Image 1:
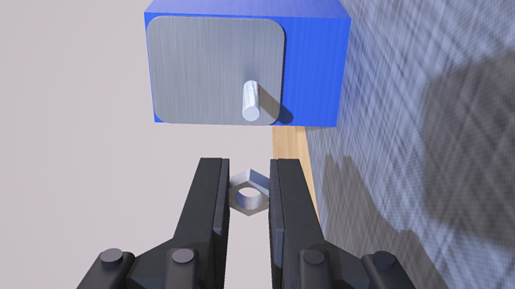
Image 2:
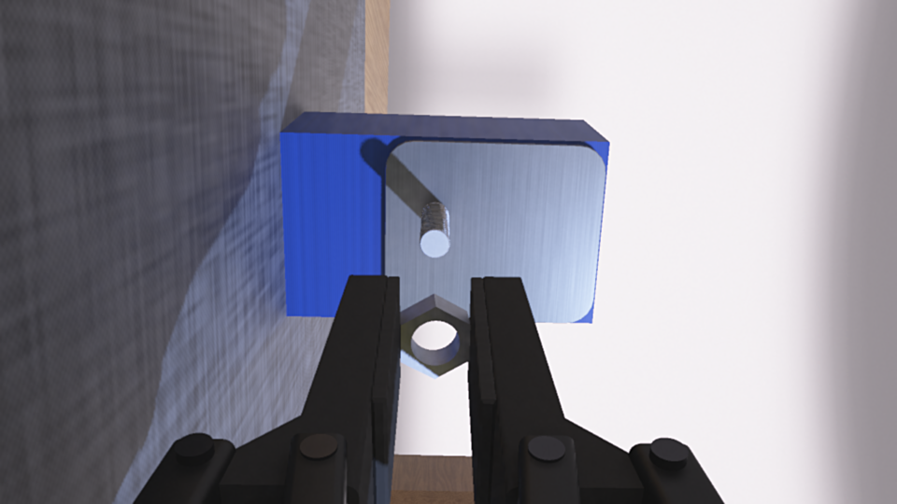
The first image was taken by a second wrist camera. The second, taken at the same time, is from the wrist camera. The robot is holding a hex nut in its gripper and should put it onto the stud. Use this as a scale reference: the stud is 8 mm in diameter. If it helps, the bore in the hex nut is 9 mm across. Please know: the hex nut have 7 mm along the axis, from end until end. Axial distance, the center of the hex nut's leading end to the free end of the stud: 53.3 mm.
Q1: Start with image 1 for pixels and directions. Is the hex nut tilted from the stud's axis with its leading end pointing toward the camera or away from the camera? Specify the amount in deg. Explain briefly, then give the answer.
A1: If it were straight, the hex nut would be seen about 37° from end-on
It's seen about 37° from end-on
Its back end leans 37 - 37 = 0°
So: 0 deg
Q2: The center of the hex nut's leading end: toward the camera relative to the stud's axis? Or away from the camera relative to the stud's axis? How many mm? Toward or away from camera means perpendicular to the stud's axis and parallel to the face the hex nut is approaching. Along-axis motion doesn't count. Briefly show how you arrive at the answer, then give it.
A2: Image 1: leading end at (250, 186), stud at (251, 113)
Image 2: leading end at (433, 328), stud at (434, 243)
Let g be the gap along the axis, d the offset away from image 1's camera, and s the offset to the right in image 1
s ≈ -0.1 mm
In image 1 it looks 24.3 mm out along the axis: 0.46 g + 0.89 d = 24.3
In image 2 it looks 16.3 mm out along the axis: 0.3 g - 0.95 d + 0.01 s = 16.3
Solving: g = 53.4 mm, d = -0.3 mm
So: 0.3 mm toward
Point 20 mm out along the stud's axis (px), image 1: (251, 136)
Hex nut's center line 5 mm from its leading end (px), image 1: (249, 195)
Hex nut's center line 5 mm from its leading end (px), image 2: (434, 339)
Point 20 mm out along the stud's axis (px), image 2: (434, 269)
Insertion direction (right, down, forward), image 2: [-0.01, -0.31, 0.95]
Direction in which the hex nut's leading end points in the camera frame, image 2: [-0.07, -0.32, 0.95]
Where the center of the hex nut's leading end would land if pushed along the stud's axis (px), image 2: (434, 244)
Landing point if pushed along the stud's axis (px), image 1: (251, 113)
